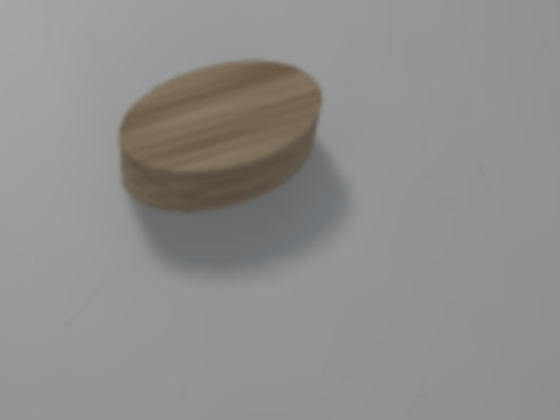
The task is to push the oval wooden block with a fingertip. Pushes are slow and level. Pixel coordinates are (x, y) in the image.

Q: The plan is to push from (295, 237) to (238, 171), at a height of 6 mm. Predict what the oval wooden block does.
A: It slides along with almost no turn.
